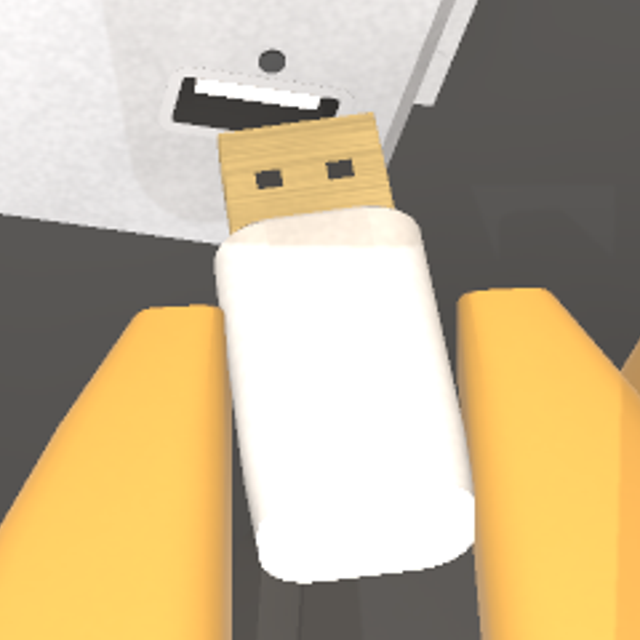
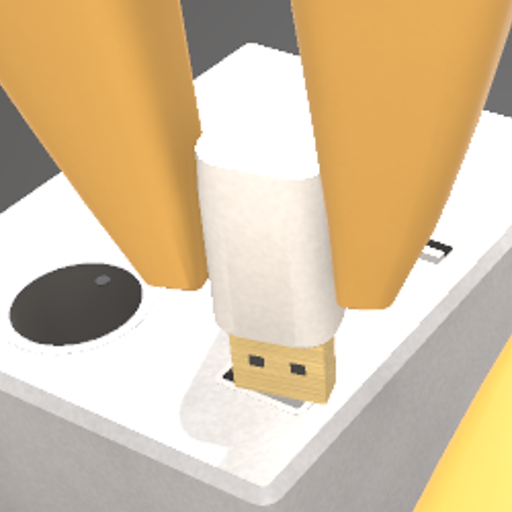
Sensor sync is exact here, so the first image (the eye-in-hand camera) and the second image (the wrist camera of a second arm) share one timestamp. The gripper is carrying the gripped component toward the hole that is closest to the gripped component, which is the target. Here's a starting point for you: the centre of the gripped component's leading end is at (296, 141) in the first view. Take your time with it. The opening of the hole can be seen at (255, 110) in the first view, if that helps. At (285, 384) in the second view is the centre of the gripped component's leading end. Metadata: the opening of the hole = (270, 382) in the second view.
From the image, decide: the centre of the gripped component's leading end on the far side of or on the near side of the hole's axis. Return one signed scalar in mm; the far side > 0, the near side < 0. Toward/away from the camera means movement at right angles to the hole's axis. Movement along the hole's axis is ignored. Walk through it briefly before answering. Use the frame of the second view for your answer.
The second view: leading end at (285, 384), hole at (270, 382)
The first view: leading end at (296, 141), hole at (255, 110)
Let g be the gap along the axis, d the offset away from the second view's camera, and s the offset to the right in the second view
s ≈ 1.8 mm
In the second view it looks -0.7 mm out along the axis: 0.74 g + 0.67 d = -0.7
In the first view it looks 2.5 mm out along the axis: 0.68 g - 0.65 d - 0.34 s = 2.5
Solving: g = 1.7 mm, d = -3.0 mm
Answer: -3.0
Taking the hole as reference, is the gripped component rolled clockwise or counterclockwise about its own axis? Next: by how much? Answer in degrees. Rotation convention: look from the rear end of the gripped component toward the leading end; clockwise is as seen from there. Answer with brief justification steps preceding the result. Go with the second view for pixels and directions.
Across its leading end, its midline runs from (240, 375) to (331, 393)
Matched to the hole, that would run from (247, 366) to (325, 403)
So it's rolled about 17° counterclockwise
Answer: 17 degrees counterclockwise
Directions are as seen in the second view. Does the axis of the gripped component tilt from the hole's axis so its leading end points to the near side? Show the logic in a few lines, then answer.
If it were straight, the gripped component would be seen about 47° from end-on
It's seen about 44° from end-on
Its rear end leans 47 - 44 = 3° to the near side, so its leading end points to the far side
Answer: no
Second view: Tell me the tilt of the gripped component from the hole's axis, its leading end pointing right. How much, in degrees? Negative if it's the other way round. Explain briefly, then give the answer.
Leading end at (285, 384)
30 mm back along its center line: (271, 196)
If it were straight, that would be at (251, 188)
The difference has a component of 17.6 px right
At about 9.19 px/mm, that's 17.6 / 9.19 = 1.9 mm
Its rear end leans asin(1.9 / 30) = 4° that way, so its leading end points left
Answer: -4
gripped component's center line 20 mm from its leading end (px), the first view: (332, 340)
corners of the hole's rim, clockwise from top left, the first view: (183, 75), (341, 98), (324, 143), (170, 121)
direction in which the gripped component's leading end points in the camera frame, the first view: [-0.05, -0.79, 0.61]
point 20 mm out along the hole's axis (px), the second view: (248, 259)
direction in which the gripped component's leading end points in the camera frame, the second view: [-0.08, 0.72, 0.69]
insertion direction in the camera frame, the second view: [0.00, 0.75, 0.66]
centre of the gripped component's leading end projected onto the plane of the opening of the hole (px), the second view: (287, 395)
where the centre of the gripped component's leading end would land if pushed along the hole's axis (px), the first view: (295, 125)
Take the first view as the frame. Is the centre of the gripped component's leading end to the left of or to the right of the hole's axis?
right
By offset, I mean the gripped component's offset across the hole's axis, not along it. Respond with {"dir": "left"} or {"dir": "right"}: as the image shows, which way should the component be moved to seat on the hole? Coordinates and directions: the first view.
{"dir": "left"}
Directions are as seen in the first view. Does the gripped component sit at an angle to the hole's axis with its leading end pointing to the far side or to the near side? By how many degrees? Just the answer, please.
1 degree to the near side
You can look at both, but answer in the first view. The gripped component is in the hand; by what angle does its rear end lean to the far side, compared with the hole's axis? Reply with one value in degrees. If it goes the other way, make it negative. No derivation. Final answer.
1
